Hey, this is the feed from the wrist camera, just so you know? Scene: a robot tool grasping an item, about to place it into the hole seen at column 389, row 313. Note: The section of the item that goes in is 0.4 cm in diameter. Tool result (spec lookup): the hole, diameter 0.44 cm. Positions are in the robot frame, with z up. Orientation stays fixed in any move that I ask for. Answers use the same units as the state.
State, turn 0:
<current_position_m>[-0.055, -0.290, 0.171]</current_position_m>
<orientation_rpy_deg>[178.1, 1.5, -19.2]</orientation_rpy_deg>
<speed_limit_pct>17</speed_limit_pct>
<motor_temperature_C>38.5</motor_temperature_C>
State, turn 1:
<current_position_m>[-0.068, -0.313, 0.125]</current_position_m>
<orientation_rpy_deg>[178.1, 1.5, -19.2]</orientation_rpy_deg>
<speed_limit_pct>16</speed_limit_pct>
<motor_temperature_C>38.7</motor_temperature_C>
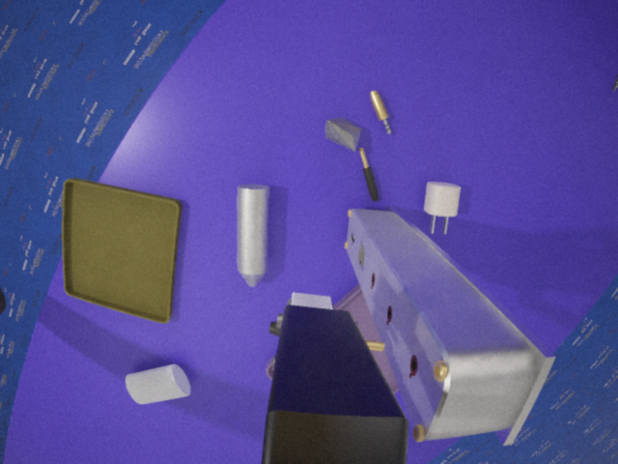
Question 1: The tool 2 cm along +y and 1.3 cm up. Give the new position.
[-0.068, -0.293, 0.138]
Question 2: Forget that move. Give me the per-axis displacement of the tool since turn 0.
[-0.013, -0.023, -0.046]
